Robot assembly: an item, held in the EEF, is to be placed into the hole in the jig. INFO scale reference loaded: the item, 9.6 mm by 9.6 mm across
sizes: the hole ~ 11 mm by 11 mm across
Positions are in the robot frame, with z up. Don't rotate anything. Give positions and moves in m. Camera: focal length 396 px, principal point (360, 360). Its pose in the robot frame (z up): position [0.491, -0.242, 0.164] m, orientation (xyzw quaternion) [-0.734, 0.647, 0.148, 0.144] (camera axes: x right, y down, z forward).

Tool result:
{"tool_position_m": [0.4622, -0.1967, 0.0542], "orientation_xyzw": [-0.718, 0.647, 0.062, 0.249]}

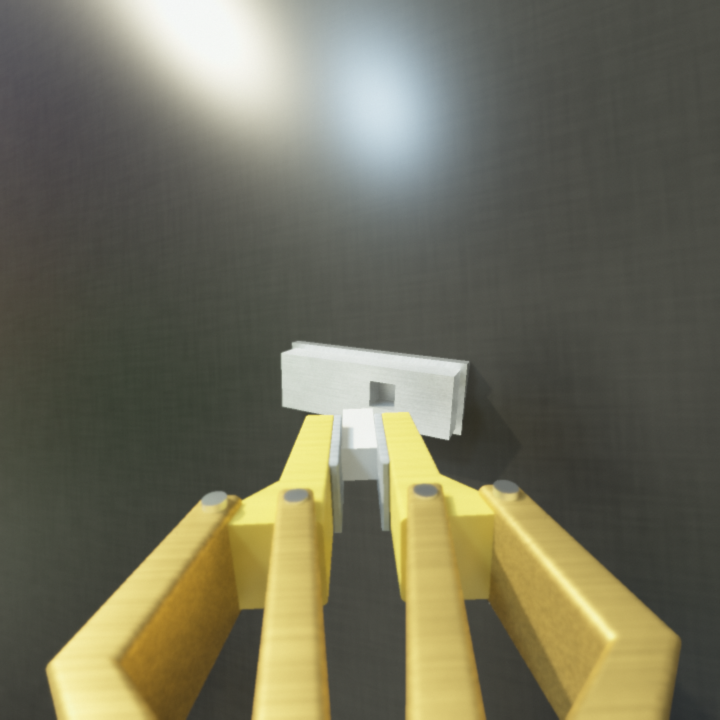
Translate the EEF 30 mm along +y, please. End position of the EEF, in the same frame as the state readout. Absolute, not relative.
[0.4622, -0.1667, 0.0542]
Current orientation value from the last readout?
[-0.718, 0.647, 0.062, 0.249]
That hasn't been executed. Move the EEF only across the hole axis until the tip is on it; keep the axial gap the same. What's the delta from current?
[0.0003, 0.0027, 0.0001]
